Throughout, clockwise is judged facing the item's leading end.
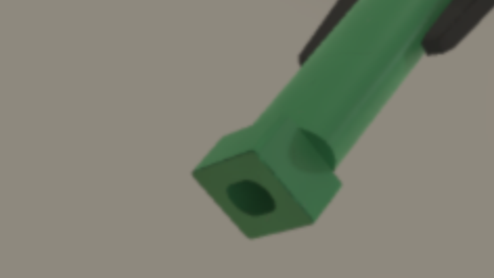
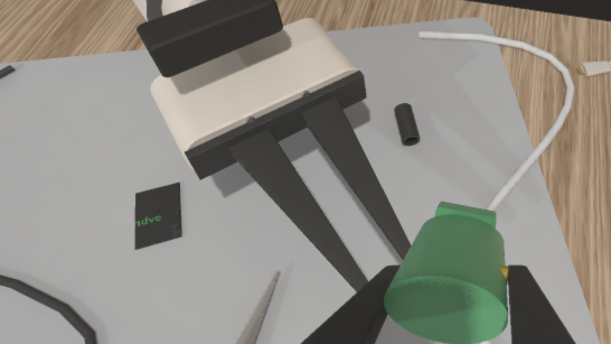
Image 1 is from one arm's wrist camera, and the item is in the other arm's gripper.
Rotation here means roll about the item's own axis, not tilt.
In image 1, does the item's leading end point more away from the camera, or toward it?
Toward
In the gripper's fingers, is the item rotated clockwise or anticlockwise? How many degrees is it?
Anticlockwise, 11 degrees
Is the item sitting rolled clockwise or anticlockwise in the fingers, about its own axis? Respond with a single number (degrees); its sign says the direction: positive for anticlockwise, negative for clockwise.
11
